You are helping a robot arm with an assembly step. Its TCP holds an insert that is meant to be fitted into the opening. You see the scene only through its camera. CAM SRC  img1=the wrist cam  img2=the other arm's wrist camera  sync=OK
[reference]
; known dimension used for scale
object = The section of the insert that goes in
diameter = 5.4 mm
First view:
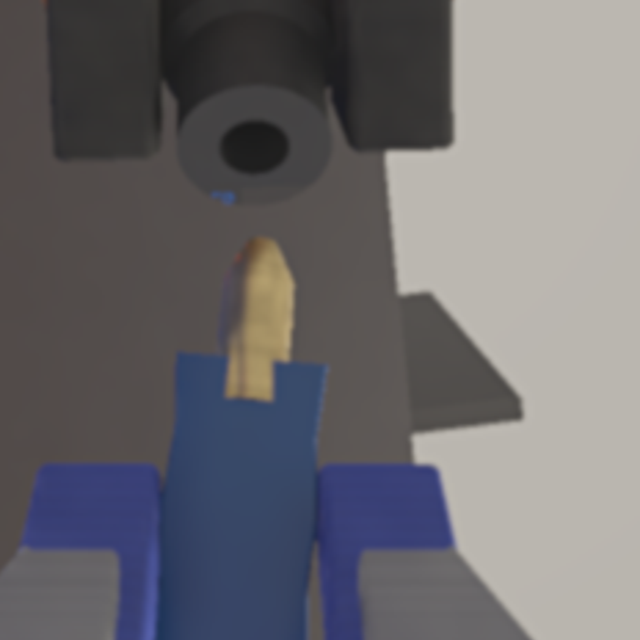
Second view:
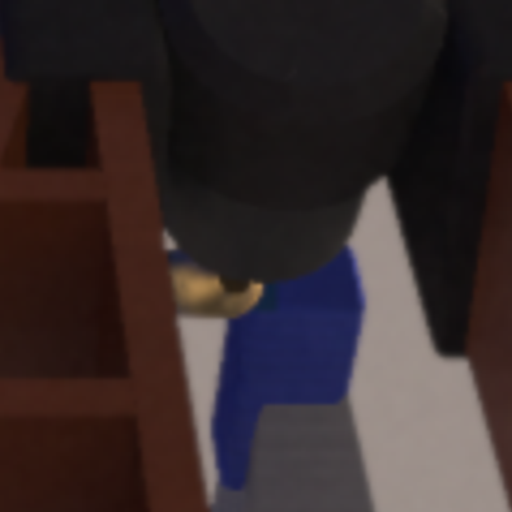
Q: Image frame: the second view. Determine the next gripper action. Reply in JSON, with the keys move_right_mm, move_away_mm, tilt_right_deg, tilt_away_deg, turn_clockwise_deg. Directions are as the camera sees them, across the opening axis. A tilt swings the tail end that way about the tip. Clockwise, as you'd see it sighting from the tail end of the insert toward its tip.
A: {"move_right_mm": -0.1, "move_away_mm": 0.3, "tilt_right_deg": 14, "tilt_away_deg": -23, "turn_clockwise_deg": 0}

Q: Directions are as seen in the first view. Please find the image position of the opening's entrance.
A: (254, 147)

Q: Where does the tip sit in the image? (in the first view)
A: (261, 242)

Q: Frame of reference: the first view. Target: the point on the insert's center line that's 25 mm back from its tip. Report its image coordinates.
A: (233, 581)

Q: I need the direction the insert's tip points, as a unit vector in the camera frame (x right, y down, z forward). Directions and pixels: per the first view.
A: [0.09, -0.87, 0.49]

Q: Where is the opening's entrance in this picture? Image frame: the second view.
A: (255, 189)

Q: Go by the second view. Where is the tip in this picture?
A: (235, 278)

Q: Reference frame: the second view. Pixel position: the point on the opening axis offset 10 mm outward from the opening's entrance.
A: (238, 261)

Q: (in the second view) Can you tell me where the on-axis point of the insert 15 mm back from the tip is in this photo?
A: (183, 281)

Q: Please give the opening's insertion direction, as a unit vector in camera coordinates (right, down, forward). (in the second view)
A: [-0.01, -0.54, -0.84]

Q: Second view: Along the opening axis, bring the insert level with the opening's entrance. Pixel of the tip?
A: (256, 194)

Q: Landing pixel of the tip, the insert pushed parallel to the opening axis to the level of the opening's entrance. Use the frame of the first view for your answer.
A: (254, 144)

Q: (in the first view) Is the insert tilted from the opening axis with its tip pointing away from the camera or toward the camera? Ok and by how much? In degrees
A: Toward, 26 degrees

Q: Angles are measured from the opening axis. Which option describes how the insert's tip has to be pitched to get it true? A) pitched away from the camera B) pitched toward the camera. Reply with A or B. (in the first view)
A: A

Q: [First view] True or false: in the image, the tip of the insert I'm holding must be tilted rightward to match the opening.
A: False

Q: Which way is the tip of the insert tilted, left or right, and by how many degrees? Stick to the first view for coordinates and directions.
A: Right, 8 degrees
